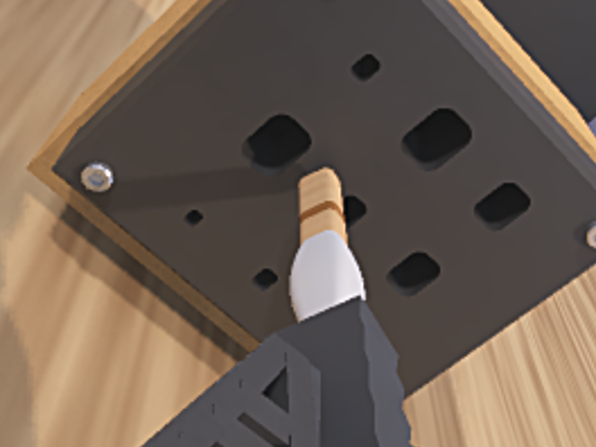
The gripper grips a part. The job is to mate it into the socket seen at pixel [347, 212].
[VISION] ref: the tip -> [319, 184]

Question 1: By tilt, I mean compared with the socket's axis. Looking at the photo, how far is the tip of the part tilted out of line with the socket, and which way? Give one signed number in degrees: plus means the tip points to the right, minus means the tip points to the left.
-3°

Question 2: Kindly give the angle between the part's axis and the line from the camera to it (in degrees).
30

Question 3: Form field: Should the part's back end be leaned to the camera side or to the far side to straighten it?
The back end should be leaned 2° to the camera side.

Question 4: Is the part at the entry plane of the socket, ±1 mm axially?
No

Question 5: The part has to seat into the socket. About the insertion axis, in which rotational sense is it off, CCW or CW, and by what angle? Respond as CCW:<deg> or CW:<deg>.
CW:16

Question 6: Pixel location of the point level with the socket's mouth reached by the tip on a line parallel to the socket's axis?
[319, 174]

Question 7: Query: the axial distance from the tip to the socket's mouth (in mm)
3.1

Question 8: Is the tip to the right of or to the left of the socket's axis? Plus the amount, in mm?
4.3 mm left

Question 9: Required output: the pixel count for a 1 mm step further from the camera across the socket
5.6

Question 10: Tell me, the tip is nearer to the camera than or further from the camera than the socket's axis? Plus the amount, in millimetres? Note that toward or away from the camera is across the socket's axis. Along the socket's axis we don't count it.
6.7 mm nearer

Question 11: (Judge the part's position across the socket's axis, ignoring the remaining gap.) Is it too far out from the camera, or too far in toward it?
Too far in toward the camera, 6.7 mm.

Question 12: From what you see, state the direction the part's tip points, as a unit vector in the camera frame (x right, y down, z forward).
[-0.05, -0.43, 0.90]

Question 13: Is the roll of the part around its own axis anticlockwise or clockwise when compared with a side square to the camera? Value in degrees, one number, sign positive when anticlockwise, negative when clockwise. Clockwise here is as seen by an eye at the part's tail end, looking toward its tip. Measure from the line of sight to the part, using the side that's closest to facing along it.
+24

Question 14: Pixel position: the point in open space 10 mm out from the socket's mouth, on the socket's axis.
[348, 247]

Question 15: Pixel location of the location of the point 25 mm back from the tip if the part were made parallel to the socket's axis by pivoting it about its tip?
[315, 280]

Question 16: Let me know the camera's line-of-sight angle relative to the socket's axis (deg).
30
